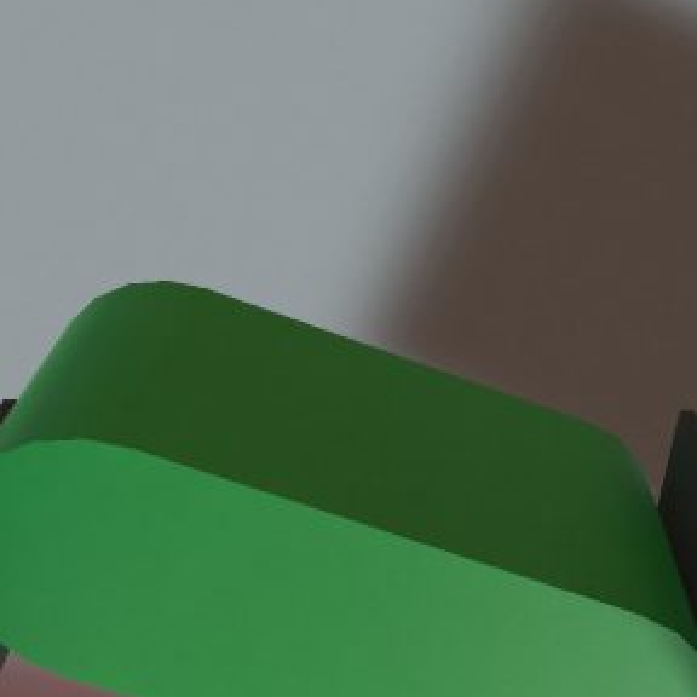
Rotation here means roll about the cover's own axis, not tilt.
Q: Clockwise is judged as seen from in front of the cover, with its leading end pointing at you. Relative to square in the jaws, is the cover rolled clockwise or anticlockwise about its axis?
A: Anticlockwise
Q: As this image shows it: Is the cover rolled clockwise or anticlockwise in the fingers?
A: Clockwise
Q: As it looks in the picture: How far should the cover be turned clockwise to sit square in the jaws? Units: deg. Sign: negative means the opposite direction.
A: -19
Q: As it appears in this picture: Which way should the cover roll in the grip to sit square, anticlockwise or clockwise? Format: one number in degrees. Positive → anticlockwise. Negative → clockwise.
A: 19
